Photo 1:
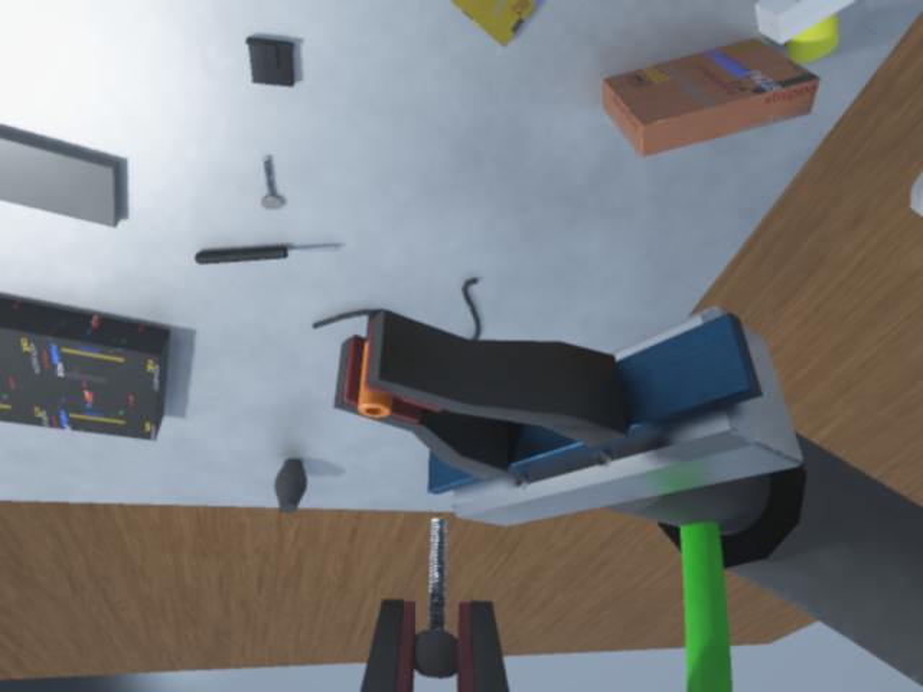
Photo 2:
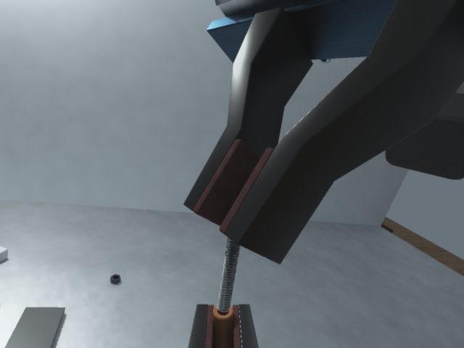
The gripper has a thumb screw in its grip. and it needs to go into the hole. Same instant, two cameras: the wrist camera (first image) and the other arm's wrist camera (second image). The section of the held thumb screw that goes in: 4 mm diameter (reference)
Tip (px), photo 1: (439, 520)
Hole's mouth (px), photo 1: (374, 411)
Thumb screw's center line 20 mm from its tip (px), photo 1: (437, 607)
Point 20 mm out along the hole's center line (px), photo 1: (367, 491)
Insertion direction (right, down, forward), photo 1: [0.02, -0.87, 0.49]
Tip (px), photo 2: (223, 307)
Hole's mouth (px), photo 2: (223, 310)
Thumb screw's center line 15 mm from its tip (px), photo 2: (230, 263)
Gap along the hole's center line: 23.8 mm
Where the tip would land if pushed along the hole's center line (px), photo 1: (441, 430)
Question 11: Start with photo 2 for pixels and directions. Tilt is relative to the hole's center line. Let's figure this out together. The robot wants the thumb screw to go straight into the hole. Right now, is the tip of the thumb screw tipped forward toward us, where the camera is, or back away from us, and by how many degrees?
Forward toward us, 6.2 degrees.
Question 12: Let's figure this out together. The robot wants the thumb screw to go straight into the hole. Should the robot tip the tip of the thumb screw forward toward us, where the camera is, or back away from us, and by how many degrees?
Back away from us, 6.2 degrees.
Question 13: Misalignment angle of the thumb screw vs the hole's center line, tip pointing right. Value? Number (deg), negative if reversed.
-8.0
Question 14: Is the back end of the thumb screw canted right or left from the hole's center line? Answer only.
Right
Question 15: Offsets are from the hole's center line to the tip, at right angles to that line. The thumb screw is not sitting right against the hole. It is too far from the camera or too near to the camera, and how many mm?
Too near to the camera, by 21.0 mm.
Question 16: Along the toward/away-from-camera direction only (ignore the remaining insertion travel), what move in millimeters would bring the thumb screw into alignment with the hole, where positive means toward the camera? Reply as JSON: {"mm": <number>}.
{"mm": -21.0}
